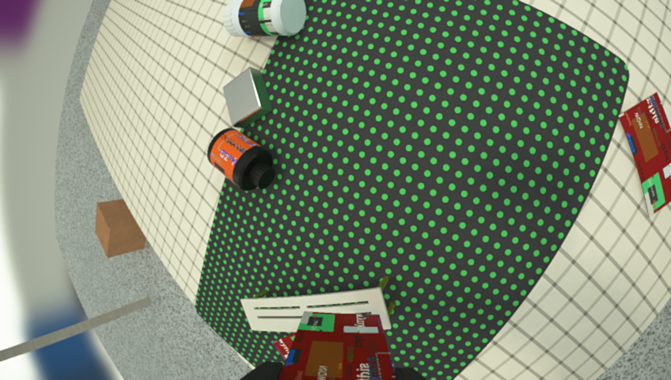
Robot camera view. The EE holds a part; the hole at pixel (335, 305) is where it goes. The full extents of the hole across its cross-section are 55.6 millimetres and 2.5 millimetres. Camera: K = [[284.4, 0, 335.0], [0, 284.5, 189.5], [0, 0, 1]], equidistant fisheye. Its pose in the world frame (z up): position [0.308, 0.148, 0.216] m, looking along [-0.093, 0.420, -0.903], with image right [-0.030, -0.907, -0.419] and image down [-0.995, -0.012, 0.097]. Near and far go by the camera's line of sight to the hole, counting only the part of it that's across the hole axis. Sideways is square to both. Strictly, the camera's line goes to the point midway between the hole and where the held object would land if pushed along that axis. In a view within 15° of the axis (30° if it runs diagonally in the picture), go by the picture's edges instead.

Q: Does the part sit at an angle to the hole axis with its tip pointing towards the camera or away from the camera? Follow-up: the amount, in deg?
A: 19 degrees away
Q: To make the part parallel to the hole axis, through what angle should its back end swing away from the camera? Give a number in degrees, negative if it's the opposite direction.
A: 19
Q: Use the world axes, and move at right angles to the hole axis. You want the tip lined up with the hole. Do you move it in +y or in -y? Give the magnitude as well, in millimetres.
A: 13 mm +y
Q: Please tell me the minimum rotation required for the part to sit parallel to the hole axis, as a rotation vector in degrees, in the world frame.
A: [-23, -6, 0]
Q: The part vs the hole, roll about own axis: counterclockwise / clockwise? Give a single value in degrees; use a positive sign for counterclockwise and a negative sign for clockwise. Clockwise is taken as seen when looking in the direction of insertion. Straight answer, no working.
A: -18
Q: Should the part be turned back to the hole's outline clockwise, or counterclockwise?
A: counterclockwise
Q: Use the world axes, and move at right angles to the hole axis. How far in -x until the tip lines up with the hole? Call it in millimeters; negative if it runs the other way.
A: 4
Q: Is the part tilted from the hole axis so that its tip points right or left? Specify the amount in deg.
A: 14 degrees left
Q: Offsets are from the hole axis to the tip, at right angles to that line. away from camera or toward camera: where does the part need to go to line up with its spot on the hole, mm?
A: away from camera, 11 mm
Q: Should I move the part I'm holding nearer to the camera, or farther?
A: I should move it farther.
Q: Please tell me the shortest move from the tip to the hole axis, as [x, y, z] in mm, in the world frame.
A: [-3.9, 12.6, 0.0]
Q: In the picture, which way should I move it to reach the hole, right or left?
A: left
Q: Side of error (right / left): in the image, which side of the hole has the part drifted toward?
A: Right
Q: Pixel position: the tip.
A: [341, 313]
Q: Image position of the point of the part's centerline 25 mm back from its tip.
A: [340, 329]
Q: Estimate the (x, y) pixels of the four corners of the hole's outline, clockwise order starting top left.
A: [306, 305], [367, 301], [368, 303], [307, 308]
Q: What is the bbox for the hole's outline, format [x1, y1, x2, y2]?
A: [306, 301, 368, 308]
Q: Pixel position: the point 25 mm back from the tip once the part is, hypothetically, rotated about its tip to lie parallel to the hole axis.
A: [326, 331]
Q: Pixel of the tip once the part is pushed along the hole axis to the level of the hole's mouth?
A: [350, 303]
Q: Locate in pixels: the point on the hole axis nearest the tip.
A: [326, 315]
